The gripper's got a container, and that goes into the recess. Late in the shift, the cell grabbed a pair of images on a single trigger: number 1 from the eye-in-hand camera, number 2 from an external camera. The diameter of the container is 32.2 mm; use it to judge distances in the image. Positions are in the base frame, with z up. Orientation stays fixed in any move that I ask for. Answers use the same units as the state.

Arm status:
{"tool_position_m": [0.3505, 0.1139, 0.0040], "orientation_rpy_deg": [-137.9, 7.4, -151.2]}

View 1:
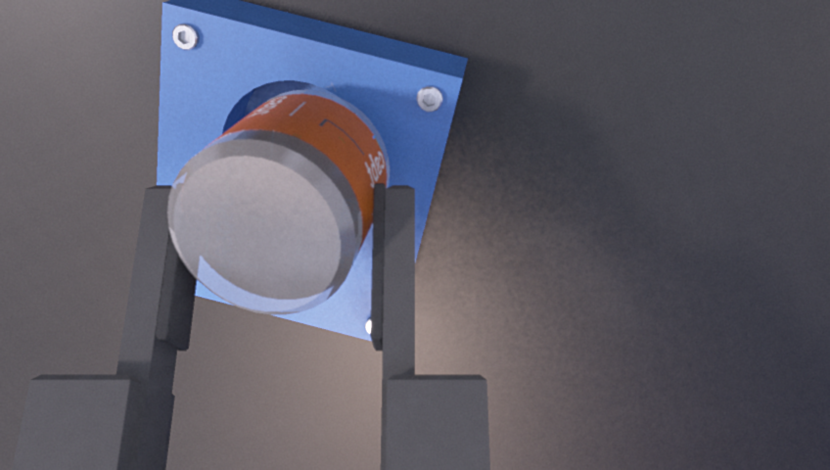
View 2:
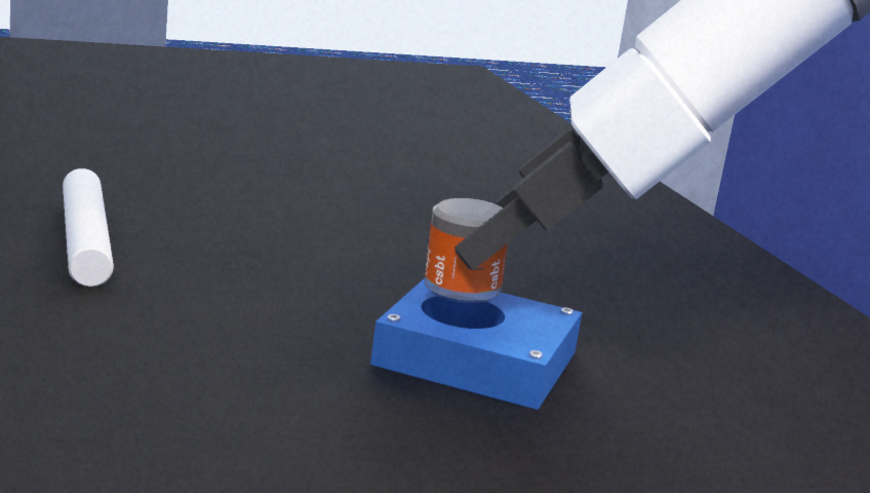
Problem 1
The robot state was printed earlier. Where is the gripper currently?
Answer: [0.3505, 0.1139, 0.0040]

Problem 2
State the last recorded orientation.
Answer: [-137.9, 7.4, -151.2]

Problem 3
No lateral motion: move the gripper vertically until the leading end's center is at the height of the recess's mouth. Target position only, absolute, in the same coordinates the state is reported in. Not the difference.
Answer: [0.3505, 0.1139, -0.0029]
